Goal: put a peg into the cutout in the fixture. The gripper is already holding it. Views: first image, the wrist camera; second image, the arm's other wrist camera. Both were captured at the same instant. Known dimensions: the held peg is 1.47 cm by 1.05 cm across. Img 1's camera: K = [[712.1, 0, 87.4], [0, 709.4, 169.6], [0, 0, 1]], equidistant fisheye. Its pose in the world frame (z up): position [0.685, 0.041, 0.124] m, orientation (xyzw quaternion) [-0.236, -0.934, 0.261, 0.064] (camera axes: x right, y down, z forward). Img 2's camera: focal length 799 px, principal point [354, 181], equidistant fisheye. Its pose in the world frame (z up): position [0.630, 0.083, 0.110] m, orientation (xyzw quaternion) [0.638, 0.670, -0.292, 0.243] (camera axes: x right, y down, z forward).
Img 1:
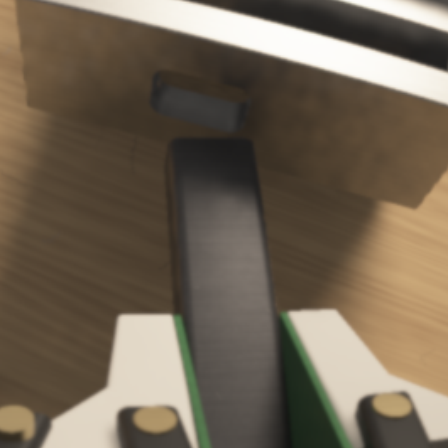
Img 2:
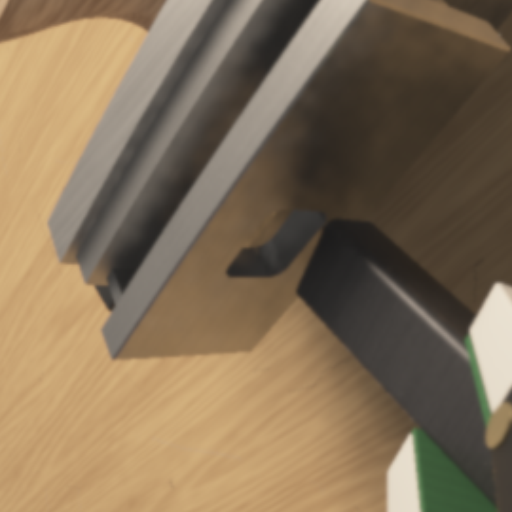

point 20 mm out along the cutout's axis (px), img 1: [170, 201]
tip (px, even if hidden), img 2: [332, 256]

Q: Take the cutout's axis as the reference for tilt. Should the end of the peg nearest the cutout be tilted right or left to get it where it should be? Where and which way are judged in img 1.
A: right
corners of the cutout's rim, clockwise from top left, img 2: [272, 208], [333, 212], [279, 278], [219, 278]
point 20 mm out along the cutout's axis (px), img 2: [331, 349]
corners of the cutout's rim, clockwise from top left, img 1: [153, 66], [253, 91], [240, 135], [148, 111]
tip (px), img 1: [207, 152]
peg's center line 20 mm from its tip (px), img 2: [408, 331]
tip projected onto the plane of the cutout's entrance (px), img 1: [213, 129]
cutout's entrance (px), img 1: [198, 102]

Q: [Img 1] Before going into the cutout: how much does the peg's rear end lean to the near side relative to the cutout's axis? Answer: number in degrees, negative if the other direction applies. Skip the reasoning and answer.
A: 3.3

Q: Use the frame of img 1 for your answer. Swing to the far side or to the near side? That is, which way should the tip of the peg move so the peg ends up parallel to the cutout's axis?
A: near side
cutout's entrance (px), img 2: [276, 245]

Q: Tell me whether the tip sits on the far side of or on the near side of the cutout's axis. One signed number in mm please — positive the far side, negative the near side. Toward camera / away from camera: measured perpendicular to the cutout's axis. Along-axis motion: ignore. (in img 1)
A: 6.6

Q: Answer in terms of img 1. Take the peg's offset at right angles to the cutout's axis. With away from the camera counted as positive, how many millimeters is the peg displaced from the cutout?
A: 6.6 mm
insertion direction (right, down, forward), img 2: [-0.45, -0.73, 0.52]
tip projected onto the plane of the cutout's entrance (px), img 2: [318, 232]
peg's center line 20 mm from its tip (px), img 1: [218, 256]
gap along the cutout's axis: 5.0 mm

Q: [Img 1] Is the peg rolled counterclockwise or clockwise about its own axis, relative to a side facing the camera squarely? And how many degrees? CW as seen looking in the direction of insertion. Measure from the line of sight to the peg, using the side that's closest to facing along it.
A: 11.8 degrees clockwise

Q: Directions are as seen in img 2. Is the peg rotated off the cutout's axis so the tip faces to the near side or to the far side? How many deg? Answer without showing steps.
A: 13.6 degrees to the far side

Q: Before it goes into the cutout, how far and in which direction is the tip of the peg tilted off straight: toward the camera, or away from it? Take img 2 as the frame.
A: 13.6° away from the camera

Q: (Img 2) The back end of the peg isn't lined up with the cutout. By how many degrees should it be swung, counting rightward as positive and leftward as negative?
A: -11.6°

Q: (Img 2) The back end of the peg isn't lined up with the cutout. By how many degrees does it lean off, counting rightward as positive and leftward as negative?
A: +11.6°

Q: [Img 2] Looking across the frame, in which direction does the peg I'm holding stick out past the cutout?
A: To the right.

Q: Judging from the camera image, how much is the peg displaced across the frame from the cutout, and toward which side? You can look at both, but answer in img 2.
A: 7.0 mm toward the right
